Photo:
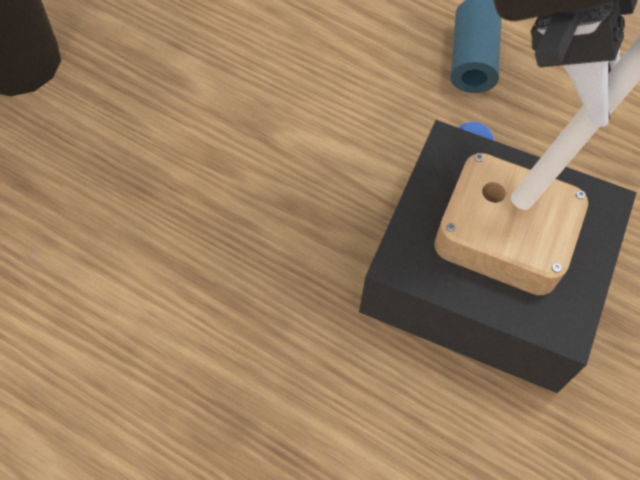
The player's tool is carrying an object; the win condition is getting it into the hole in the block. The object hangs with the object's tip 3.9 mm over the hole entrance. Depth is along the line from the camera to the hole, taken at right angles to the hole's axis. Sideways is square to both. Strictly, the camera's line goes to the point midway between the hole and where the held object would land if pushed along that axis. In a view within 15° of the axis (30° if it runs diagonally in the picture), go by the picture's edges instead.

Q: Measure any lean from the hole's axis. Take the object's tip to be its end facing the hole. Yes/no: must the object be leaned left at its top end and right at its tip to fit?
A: yes

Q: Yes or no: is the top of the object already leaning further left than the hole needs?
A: no

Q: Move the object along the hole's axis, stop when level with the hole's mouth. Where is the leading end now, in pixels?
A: [519, 204]

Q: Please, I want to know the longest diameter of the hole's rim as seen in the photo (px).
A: 24

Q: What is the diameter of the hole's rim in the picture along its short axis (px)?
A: 20

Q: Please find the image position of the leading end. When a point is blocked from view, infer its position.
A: [521, 200]

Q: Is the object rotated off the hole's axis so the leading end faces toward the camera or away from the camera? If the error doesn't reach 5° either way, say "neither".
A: Toward

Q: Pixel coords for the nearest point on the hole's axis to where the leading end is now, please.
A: [495, 188]

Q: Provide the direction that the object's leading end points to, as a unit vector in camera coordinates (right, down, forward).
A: [-0.28, 0.54, 0.80]

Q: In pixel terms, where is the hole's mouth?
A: [493, 192]

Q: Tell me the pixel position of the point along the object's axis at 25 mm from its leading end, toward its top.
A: [546, 170]

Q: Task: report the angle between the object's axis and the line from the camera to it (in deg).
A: 47

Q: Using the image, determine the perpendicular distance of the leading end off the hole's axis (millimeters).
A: 14.1
